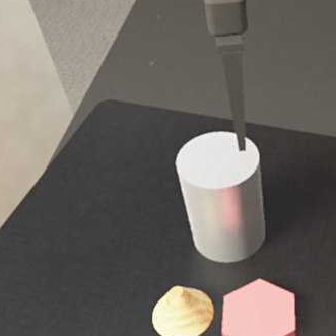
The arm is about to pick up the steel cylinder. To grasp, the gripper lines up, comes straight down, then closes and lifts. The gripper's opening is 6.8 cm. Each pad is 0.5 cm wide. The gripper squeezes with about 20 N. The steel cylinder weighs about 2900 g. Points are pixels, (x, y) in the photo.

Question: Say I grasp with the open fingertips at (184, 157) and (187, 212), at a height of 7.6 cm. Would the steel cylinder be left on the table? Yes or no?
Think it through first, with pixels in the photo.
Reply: Way in: clear.
The fingers overlap it by 2.3 cm from their tips.
They meet a corner or a slope.
That's too steep for friction to hold.
Answer: Yes
